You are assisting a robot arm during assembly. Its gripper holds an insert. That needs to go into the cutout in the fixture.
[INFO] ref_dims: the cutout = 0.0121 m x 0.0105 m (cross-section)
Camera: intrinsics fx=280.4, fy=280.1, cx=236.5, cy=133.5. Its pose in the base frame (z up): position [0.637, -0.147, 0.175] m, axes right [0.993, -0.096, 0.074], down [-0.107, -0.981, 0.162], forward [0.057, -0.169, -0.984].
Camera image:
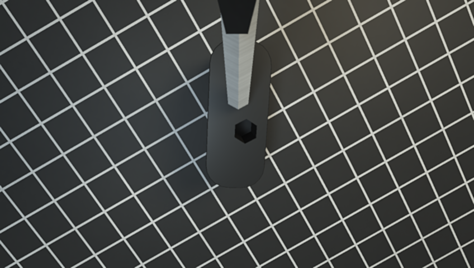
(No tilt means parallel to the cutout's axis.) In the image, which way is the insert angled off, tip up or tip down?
Tip down
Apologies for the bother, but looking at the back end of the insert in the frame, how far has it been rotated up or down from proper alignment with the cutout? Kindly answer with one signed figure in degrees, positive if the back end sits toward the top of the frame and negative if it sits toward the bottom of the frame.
+24°
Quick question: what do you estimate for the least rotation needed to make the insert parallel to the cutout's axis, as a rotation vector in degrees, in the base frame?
[25, 2, 0]
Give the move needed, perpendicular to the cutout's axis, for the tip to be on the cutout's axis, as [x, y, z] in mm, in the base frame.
[2.4, -16.1, 0.0]
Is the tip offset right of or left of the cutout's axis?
Left
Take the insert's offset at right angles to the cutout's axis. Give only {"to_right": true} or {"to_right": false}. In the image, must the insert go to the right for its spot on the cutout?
{"to_right": true}
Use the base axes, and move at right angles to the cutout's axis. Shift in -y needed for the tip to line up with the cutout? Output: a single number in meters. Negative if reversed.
+0.0161
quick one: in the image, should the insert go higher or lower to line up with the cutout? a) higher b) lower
b
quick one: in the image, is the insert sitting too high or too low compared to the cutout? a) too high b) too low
a
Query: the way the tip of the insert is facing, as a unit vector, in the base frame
[0.03, -0.42, -0.91]
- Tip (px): (238, 98)
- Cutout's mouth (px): (245, 131)
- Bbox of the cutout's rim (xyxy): [234, 119, 256, 143]
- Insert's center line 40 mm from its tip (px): (238, 50)
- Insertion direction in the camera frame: [-0.07, -0.16, 0.98]
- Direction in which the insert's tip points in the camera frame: [0.00, 0.26, 0.97]
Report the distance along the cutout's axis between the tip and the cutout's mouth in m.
Unclear from nearly end-on: roughly 0.0000 to 0.0100 m. A side view would settle it.
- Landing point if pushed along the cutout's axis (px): (237, 98)
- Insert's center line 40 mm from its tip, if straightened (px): (248, 103)
